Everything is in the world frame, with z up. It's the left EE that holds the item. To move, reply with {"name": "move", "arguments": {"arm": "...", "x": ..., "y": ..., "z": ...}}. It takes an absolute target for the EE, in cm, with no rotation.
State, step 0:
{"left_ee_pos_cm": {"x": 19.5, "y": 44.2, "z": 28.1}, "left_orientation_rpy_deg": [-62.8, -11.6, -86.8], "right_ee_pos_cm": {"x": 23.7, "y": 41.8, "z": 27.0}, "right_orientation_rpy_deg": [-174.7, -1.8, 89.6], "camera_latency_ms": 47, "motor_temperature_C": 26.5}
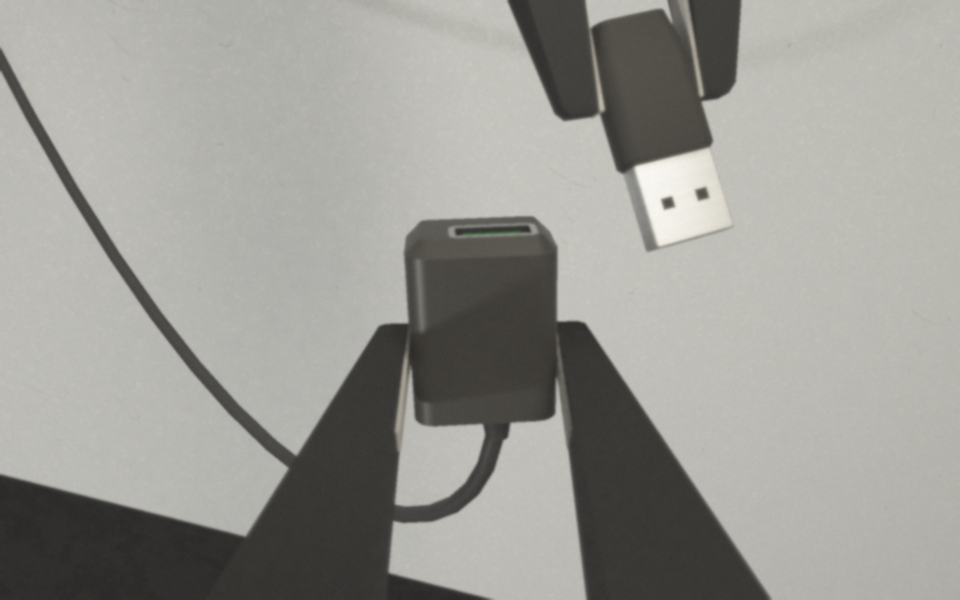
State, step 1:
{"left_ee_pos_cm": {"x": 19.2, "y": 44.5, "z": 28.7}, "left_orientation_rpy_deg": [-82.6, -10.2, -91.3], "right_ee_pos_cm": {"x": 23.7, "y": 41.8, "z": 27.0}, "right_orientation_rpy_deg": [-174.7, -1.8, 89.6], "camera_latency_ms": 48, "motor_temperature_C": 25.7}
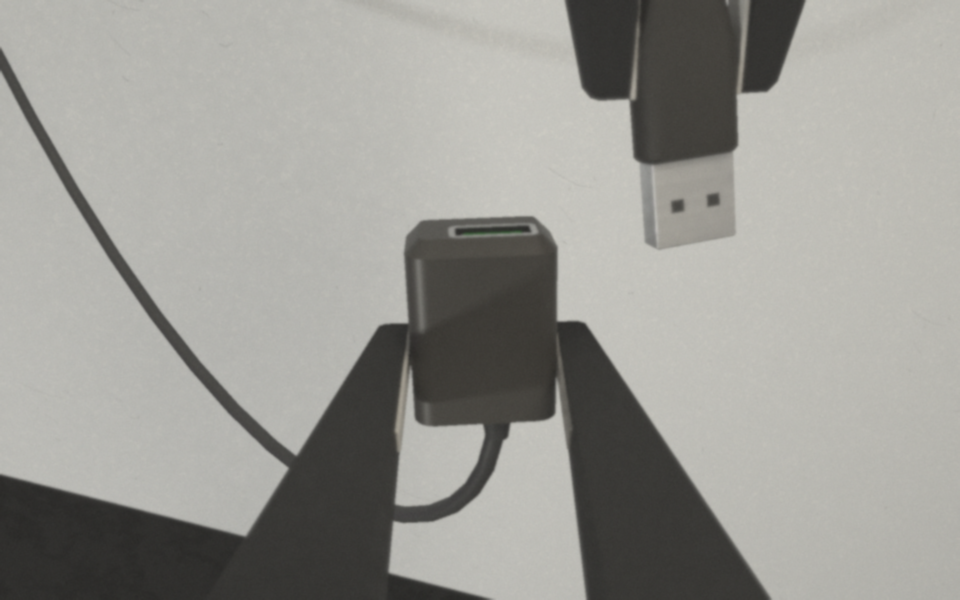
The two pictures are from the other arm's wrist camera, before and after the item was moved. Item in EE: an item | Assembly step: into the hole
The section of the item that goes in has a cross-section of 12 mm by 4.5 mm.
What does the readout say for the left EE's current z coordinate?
28.7 cm
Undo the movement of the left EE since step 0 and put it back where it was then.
{"name": "move", "arguments": {"arm": "left", "x": 19.5, "y": 44.2, "z": 28.1}}
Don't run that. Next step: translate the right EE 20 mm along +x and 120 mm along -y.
{"name": "move", "arguments": {"arm": "right", "x": 25.7, "y": 29.8, "z": 27.0}}
